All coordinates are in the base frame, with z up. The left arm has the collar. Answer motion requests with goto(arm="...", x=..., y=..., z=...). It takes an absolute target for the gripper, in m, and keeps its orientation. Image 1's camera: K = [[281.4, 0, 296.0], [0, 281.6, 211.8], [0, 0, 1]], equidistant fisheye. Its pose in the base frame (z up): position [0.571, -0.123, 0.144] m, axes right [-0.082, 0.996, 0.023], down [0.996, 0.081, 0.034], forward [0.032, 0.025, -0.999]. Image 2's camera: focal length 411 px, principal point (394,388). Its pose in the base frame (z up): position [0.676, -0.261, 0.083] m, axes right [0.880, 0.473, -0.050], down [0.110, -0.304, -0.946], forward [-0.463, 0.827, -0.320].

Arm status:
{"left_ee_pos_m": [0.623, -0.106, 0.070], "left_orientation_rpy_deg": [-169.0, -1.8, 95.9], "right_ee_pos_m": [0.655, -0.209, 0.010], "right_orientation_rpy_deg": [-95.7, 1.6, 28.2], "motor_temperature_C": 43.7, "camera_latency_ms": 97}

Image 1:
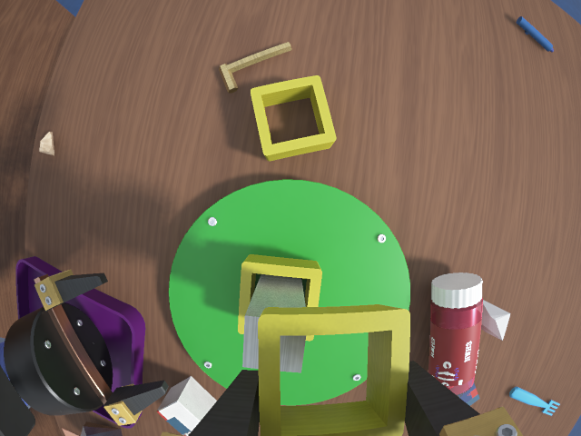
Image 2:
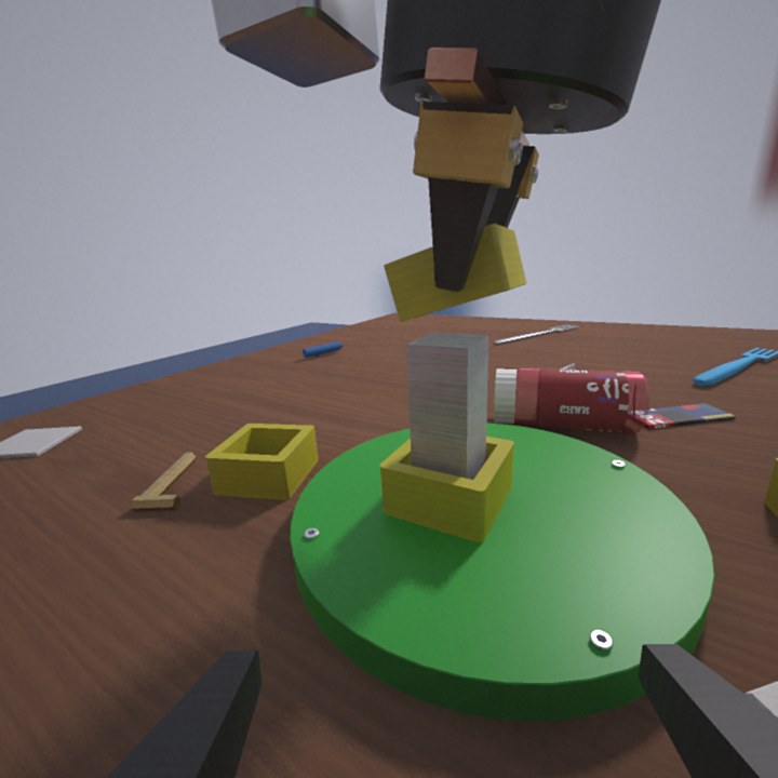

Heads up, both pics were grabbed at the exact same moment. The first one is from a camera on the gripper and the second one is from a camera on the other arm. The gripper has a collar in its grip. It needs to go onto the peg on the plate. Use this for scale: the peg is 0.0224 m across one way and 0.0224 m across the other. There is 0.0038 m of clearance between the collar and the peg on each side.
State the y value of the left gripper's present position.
-0.106
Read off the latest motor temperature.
43.7 C
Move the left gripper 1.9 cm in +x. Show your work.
Now at [0.623, -0.106, 0.070]
Move by [0.019, 0.000, 0.000]
x: 0.623 + 0.019 = 0.642
y: -0.106 + 0.000 = -0.106
z: 0.070 + 0.000 = 0.070
So: goto(arm="left", x=0.642, y=-0.106, z=0.070)
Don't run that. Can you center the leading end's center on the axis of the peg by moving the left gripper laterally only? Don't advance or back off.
goto(arm="left", x=0.622, y=-0.123, z=0.070)
